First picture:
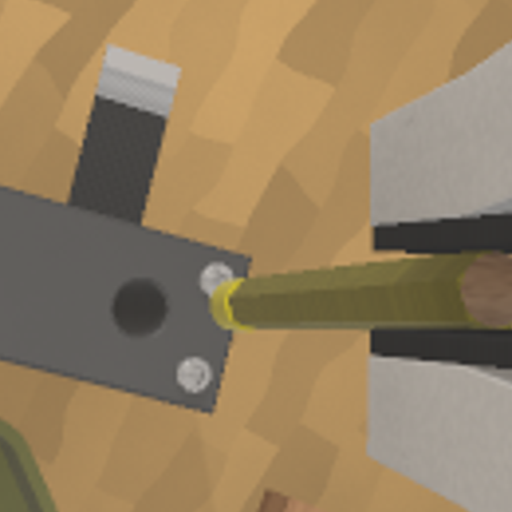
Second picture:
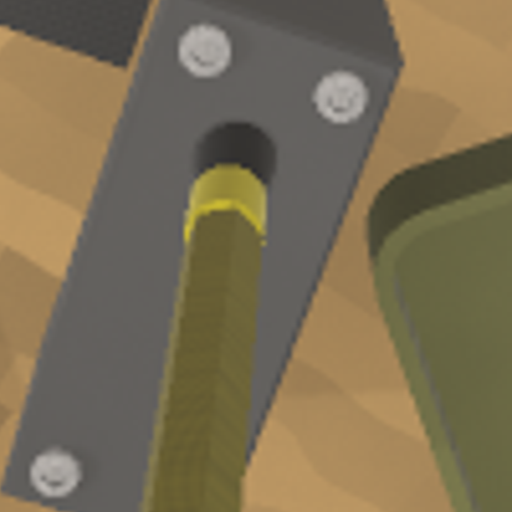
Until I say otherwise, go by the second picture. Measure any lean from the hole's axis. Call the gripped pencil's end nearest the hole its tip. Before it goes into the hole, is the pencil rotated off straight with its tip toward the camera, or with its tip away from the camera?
It's rotated with its tip toward the camera.

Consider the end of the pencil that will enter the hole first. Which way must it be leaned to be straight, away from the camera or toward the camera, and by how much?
Away from the camera, 5°

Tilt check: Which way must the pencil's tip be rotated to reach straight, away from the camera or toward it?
The tip must be rotated 5° away from the camera.

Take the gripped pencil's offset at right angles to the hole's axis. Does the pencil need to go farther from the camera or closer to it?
Farther from the camera, by 5.3 mm.

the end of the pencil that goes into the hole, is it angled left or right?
right

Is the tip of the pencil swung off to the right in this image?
Yes.

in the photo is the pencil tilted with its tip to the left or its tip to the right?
right
